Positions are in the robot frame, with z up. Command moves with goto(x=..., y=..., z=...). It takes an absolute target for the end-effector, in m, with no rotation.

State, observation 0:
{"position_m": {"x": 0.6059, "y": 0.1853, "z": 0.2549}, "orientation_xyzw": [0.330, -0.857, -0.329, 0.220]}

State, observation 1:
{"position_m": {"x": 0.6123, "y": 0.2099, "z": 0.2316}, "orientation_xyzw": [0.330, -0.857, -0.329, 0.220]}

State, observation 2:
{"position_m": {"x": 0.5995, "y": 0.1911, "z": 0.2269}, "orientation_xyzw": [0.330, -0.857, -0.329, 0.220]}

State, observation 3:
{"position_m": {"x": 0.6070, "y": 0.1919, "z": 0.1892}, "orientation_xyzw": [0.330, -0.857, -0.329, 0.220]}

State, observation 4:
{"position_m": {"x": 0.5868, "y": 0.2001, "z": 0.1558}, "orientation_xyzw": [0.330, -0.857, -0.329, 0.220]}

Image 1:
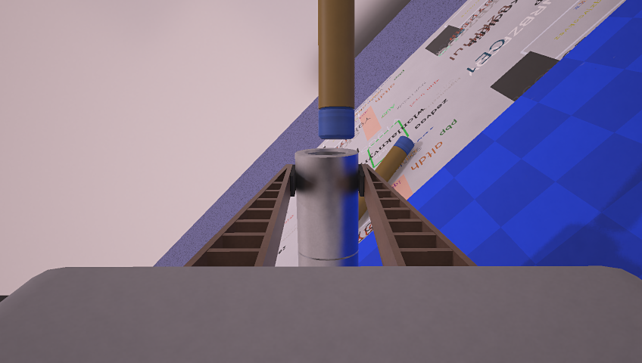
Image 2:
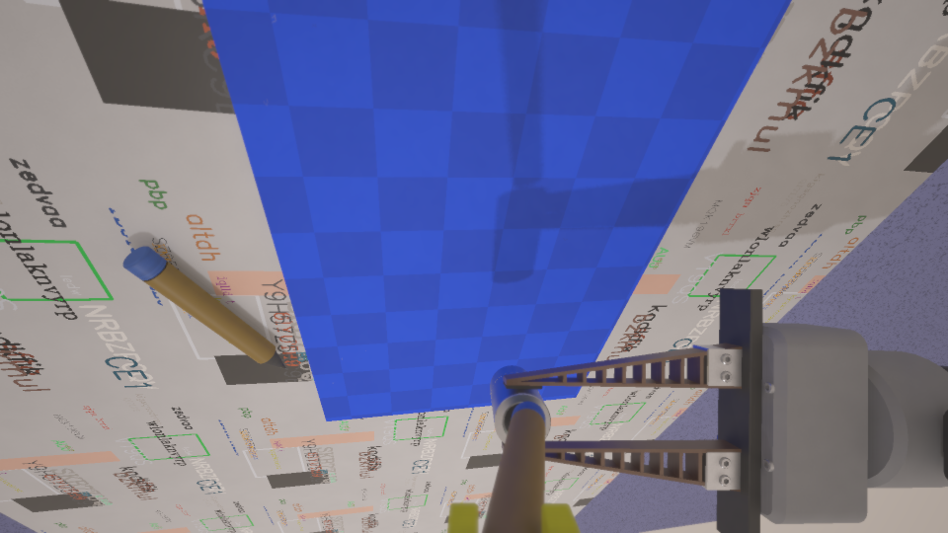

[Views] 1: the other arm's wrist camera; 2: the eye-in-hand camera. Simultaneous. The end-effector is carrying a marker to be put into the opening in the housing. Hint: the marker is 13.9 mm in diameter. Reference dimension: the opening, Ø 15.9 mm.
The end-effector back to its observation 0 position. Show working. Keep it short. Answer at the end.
Now at {"x": 0.5868, "y": 0.2001, "z": 0.1558}
Move by {"x": 0.0191, "y": -0.0148, "z": 0.0991}
x: 0.5868 + 0.0191 = 0.6059
y: 0.2001 - 0.0148 = 0.1853
z: 0.1558 + 0.0991 = 0.2549
Answer: goto(x=0.6059, y=0.1853, z=0.2549)

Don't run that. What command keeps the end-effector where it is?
goto(x=0.5868, y=0.2001, z=0.1558)
